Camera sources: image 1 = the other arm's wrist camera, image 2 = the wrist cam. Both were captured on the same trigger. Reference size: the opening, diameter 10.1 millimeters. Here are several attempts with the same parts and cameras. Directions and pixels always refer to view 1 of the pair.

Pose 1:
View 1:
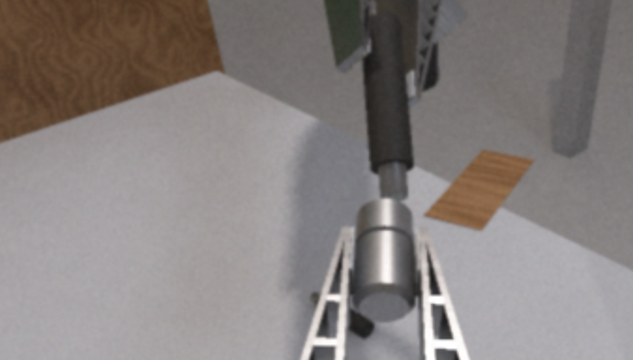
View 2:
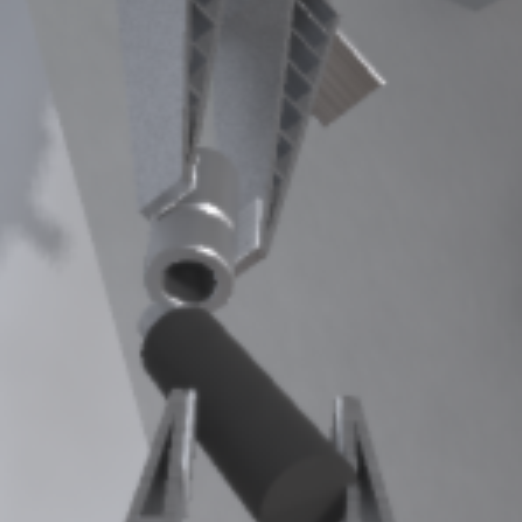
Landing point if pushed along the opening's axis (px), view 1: (394, 224)

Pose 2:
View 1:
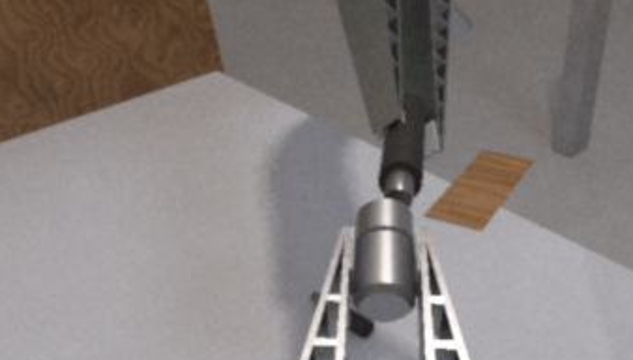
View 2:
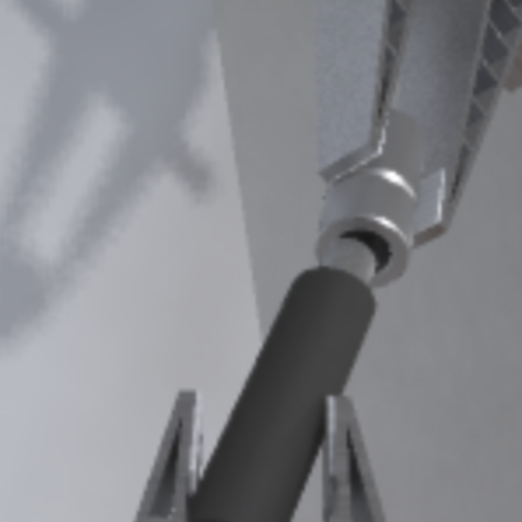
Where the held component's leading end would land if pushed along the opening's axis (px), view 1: (398, 214)

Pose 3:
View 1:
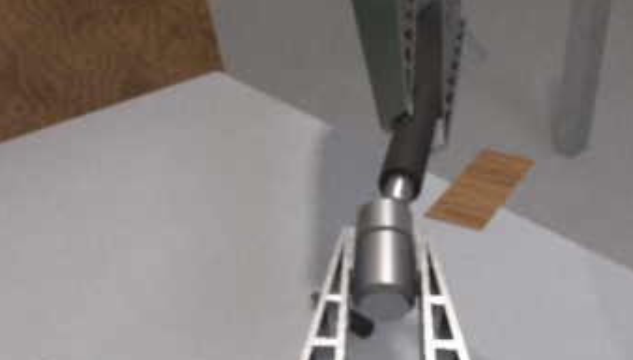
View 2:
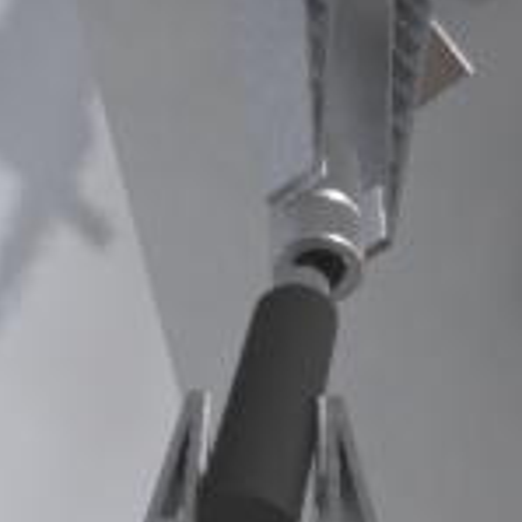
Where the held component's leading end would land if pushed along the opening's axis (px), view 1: (394, 220)

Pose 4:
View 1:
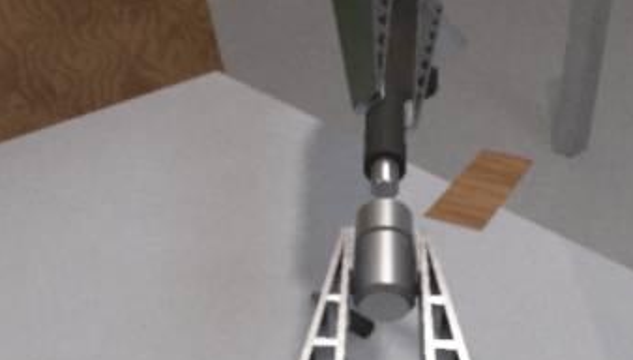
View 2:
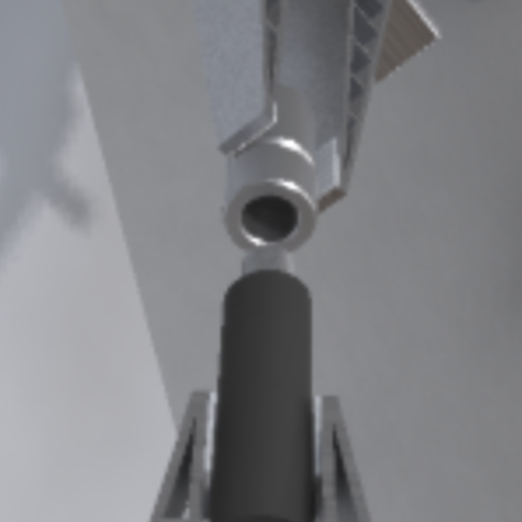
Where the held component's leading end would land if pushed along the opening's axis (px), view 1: (384, 218)

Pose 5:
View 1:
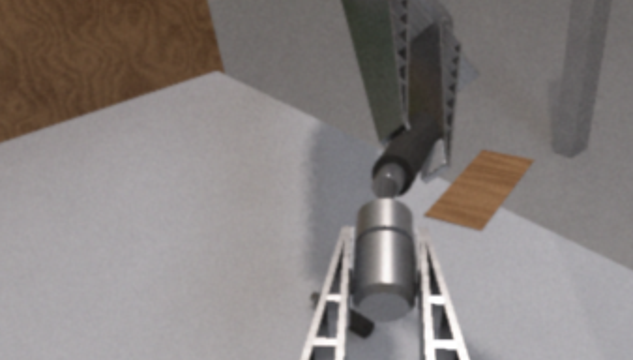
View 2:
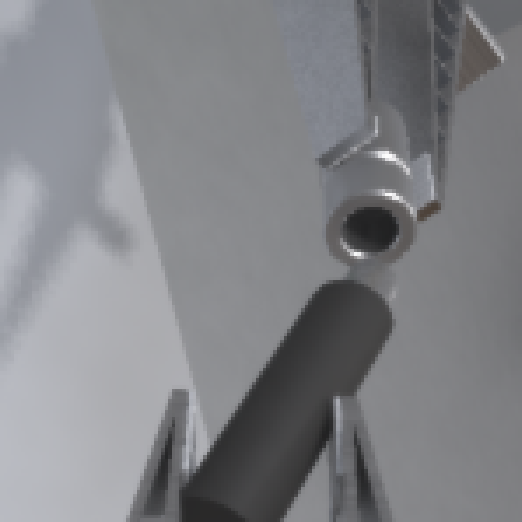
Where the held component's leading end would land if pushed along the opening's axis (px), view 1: (384, 218)
